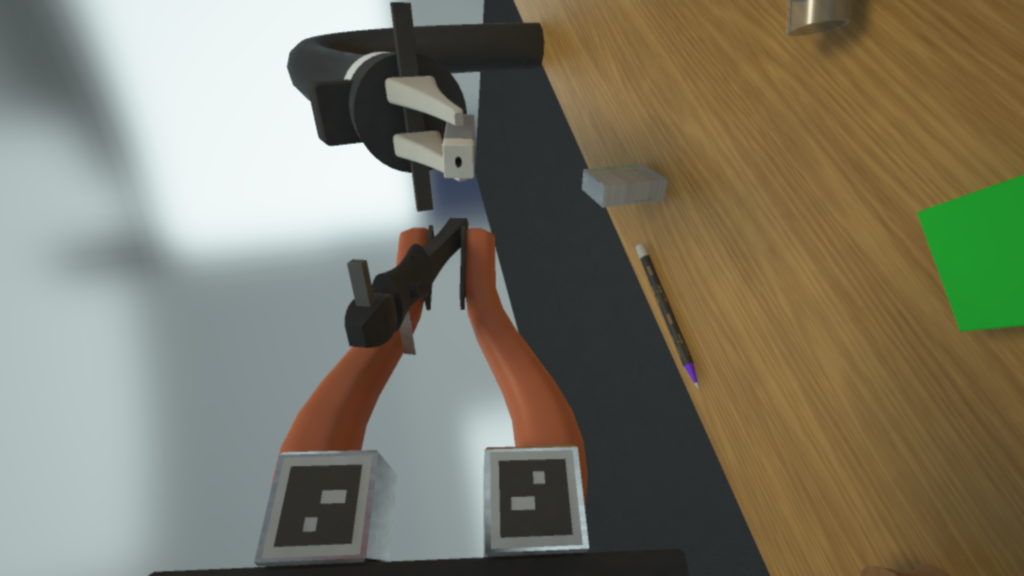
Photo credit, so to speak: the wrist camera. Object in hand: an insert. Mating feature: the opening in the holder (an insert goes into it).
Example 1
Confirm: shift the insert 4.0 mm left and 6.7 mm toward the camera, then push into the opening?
No. That move goes the wrong way. Swing the insert's back end 17° right and 10° away from the camera, pivoting on its tip. Roll it 6° clockwise, as seen from its back end. Move the insert 4.0 mm left and 6.7 mm away from the camera. Then guide it straight in.
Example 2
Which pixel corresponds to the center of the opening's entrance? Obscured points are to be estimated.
(458, 162)
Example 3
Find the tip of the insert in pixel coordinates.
(465, 223)
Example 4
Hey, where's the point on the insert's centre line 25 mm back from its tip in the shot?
(434, 255)
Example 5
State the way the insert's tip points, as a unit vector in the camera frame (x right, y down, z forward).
[0.21, -0.44, 0.87]
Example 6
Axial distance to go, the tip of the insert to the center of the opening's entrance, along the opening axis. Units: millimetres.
60.2 mm
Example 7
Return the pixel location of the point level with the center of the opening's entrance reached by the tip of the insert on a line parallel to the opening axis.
(469, 147)
